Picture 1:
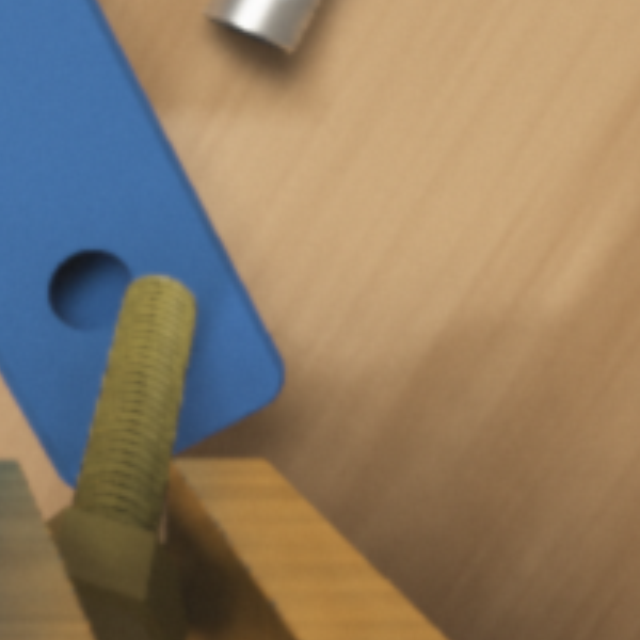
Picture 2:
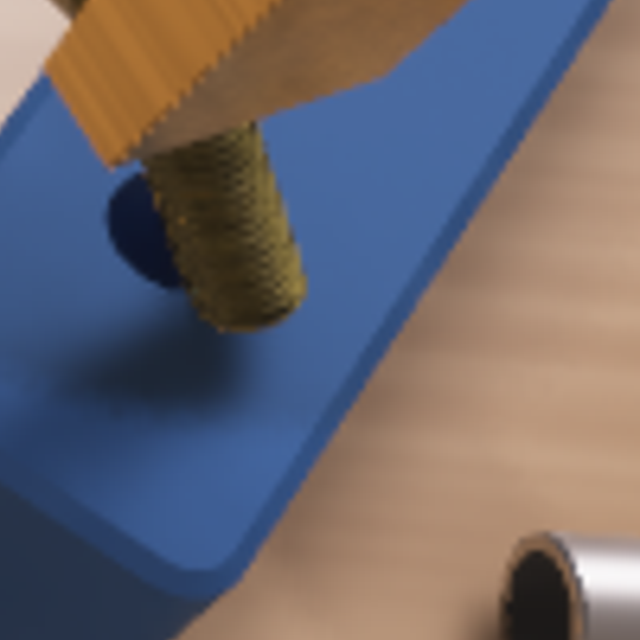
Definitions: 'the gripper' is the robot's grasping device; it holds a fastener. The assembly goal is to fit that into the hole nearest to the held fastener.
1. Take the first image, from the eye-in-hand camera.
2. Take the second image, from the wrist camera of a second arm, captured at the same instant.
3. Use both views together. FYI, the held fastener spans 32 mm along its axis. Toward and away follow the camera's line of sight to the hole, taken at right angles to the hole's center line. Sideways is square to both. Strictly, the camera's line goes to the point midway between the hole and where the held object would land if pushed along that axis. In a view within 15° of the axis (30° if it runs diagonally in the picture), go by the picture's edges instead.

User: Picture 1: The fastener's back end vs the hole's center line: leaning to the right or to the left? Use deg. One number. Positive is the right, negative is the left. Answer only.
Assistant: -25

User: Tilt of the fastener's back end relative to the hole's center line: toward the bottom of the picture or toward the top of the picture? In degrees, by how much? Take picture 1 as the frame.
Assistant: down, 19°

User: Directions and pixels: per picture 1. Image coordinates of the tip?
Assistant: (160,301)

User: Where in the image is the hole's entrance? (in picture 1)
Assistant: (90,290)

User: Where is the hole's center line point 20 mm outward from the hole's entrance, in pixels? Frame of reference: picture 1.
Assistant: (179,401)

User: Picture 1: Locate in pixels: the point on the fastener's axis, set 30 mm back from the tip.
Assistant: (95,610)

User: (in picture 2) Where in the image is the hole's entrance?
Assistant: (177,230)

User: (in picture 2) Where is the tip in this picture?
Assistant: (248,291)

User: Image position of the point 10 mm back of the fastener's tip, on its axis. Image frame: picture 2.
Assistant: (209,173)

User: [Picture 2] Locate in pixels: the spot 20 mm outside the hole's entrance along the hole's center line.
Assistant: (322,56)

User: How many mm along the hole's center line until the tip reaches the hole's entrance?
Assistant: 2.6 mm

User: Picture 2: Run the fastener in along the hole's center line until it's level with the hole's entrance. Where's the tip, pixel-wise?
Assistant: (229,311)

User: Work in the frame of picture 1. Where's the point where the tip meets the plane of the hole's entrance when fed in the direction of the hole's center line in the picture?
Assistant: (149,289)
